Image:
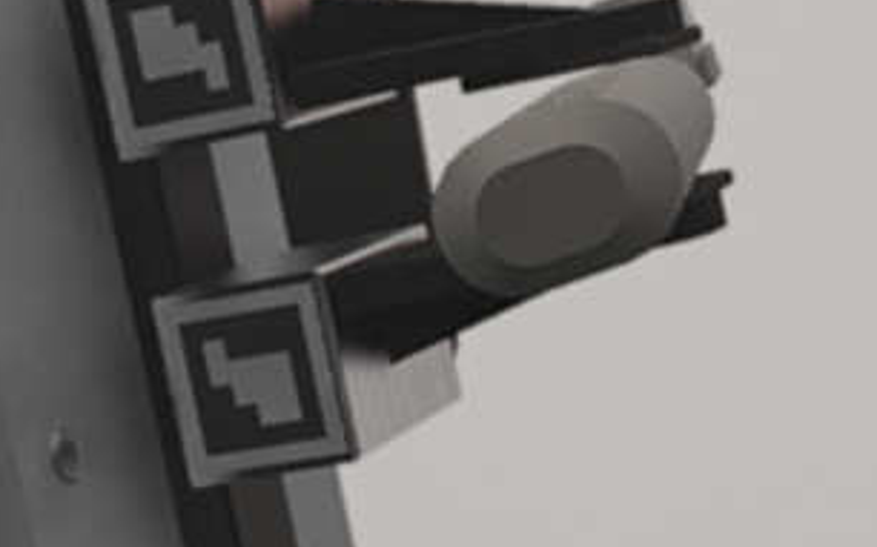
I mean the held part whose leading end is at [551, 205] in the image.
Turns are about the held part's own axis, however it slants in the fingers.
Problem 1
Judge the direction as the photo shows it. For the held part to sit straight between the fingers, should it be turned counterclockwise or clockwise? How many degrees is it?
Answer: clockwise, 8°

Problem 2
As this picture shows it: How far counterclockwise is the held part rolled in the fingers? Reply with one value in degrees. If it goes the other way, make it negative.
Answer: 8

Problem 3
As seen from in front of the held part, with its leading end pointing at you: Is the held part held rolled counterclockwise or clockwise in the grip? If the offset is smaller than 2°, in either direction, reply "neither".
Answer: counterclockwise

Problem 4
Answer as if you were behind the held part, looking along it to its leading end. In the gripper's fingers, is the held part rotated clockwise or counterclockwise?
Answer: clockwise
